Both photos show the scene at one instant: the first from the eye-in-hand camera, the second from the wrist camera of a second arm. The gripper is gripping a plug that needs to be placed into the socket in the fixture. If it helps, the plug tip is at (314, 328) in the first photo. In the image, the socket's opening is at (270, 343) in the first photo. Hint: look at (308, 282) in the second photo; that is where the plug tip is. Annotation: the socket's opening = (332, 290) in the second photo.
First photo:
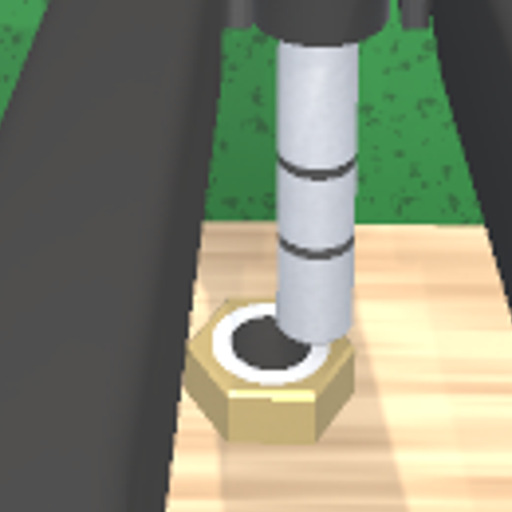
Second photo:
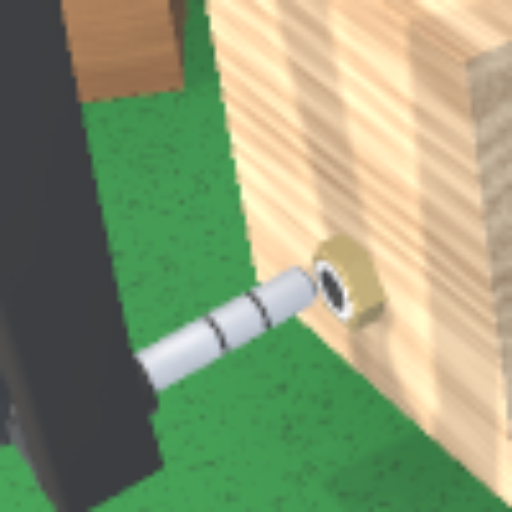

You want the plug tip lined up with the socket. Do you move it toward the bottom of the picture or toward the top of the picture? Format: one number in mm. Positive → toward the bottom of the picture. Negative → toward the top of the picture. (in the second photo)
2.6

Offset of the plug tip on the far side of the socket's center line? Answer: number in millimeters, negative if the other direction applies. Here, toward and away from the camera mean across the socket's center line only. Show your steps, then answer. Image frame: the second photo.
The second photo: tip at (308, 282), socket at (332, 290)
The first photo: tip at (314, 328), socket at (270, 343)
Let g be the gap along the axis, d the offset away from the second photo's camera, and s the offset downward in the second photo
s ≈ -2.6 mm
In the second photo it looks 2.7 mm out along the axis: 0.93 g + 0.36 d = 2.7
In the first photo it looks 3.6 mm across the axis (right is positive): 0.74 d - 0.67 s = 3.6
Solving: g = 1.9 mm, d = 2.5 mm
=> 2.5

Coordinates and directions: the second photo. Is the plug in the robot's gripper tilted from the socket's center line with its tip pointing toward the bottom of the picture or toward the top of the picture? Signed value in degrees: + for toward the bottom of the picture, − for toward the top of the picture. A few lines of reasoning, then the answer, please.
Tip at (308, 282)
50 mm back along its center line: (20, 443)
If it were straight, that would be at (13, 426)
The difference has a component of 18.5 px toward the bottom of the picture
At about 7.09 px/mm, that's 18.5 / 7.09 = 2.6 mm
Its rear end leans asin(2.6 / 50) = 3° that way, so its tip points toward the top of the picture
=> -3

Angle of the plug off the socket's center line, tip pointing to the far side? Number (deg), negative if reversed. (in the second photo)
-1
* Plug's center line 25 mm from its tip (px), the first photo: (318, 66)
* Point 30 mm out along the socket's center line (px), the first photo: (280, 39)
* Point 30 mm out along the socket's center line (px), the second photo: (158, 376)
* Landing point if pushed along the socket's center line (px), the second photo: (319, 276)
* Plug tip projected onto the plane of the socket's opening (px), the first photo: (313, 347)
